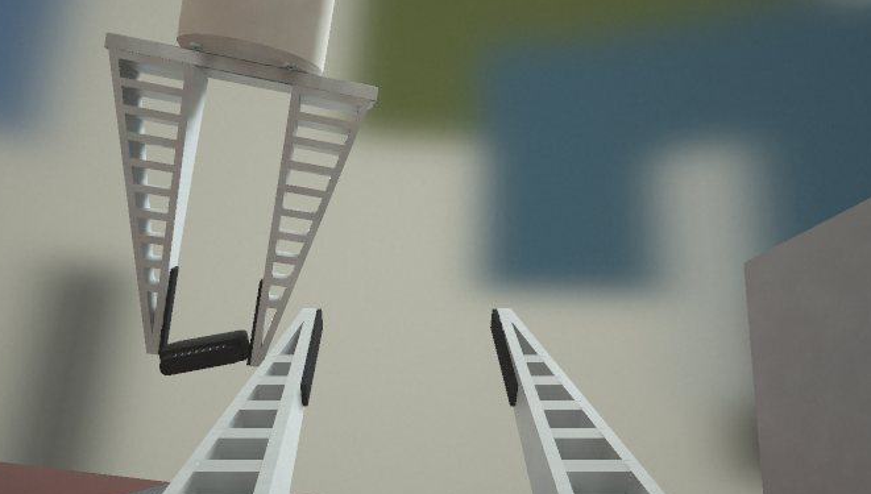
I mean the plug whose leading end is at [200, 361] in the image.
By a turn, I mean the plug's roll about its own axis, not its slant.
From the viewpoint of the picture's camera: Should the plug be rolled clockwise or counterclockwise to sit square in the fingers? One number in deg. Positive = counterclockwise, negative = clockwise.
-18
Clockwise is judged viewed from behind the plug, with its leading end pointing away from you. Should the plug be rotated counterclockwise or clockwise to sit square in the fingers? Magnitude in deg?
counterclockwise, 18 degrees
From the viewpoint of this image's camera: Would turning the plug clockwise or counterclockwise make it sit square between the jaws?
clockwise
